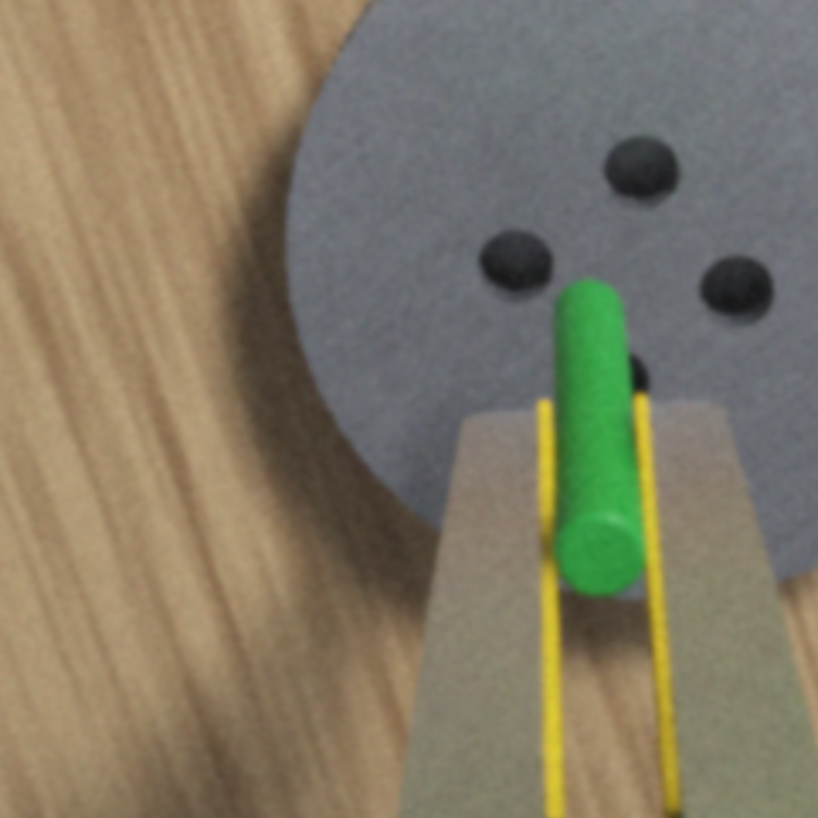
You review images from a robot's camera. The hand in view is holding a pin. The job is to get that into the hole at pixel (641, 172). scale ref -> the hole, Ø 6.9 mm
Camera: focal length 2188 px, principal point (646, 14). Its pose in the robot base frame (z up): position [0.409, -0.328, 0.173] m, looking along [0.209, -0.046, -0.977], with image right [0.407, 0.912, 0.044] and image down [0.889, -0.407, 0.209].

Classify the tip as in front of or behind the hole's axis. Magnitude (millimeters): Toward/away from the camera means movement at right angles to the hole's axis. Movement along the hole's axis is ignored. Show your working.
Tip at (587, 312), hole at (641, 172)
Gap along the axis ≈ 17.8 mm
Pushed straight in, it lands at (584, 244)
Its miss has a component of 65.4 px away from the viewer
Scale that way ≈ 10.77 px/mm
Offset = 65.4 / 10.77 = 6.1 mm
So: behind, 6.1 mm

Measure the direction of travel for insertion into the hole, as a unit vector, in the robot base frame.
[0.00, 0.00, -1.00]

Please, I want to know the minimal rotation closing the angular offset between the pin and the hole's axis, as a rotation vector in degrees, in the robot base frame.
[0, 0, 0]

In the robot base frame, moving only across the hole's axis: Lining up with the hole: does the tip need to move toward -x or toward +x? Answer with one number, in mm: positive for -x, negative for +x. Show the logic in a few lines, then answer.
Move to the right ≈ 5.7 mm, along [0.32, 0.95, 0.00]
Move away from the viewer ≈ -6.1 mm, along [0.95, -0.32, 0.00]
x: 5.7 × 0.32 + -6.1 × 0.95 = -4.0 mm
So: +4.0

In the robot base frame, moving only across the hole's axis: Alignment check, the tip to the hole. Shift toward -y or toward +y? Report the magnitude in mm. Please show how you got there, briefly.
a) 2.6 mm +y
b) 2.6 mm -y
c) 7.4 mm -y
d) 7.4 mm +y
Move to the right ≈ 5.7 mm, along [0.32, 0.95, 0.00]
Move away from the viewer ≈ -6.1 mm, along [0.95, -0.32, 0.00]
y: 5.7 × 0.95 + -6.1 × -0.32 = 7.4 mm
So: d

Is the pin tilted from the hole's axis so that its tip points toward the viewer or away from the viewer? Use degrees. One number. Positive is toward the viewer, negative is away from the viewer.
0
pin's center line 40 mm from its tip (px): (599, 528)
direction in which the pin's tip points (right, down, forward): [-0.04, -0.21, 0.98]
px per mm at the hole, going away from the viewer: 10.8
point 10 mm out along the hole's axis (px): (646, 205)
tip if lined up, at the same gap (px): (650, 234)
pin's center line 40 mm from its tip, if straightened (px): (599, 527)
